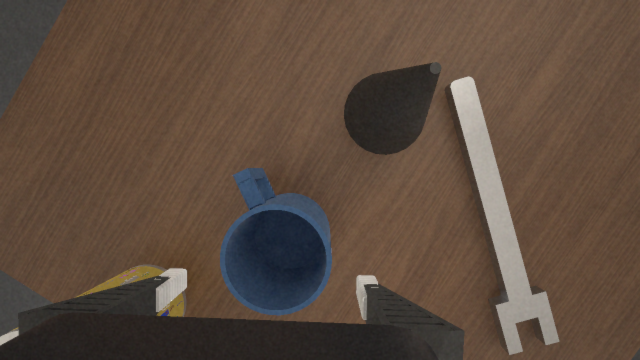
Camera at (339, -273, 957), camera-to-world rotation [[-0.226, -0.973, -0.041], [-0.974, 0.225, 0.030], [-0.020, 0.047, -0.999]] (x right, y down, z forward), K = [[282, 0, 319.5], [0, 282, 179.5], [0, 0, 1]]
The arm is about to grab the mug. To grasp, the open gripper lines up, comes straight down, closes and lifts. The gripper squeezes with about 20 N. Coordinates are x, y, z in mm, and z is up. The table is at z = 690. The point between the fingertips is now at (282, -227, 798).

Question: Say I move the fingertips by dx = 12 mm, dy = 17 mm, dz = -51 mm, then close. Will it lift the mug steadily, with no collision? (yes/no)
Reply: no
